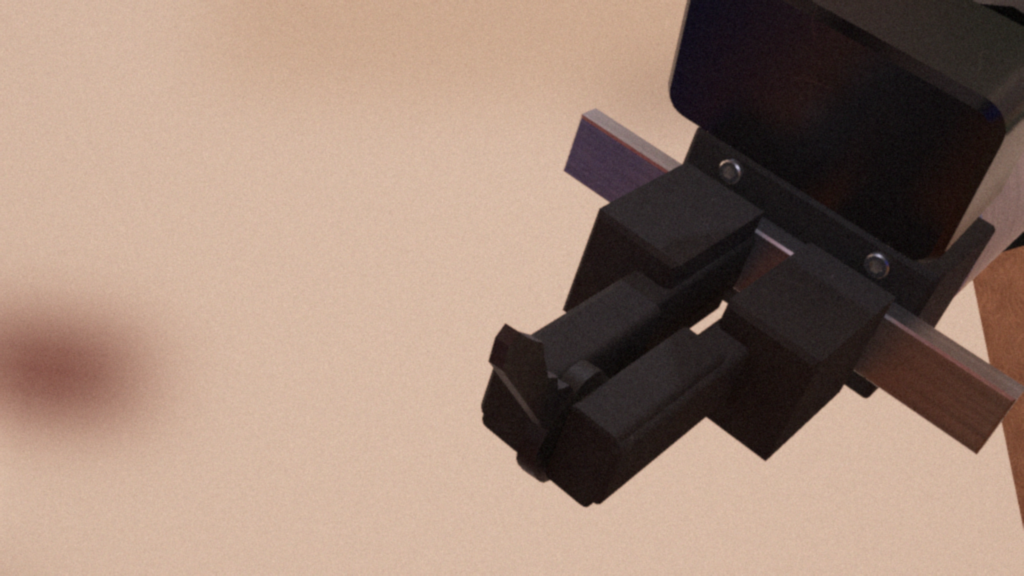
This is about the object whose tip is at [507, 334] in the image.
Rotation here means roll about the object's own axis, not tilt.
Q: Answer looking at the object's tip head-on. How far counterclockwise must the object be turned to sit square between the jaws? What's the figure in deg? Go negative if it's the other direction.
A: -5

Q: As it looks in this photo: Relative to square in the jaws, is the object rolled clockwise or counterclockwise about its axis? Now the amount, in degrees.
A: 5° counterclockwise
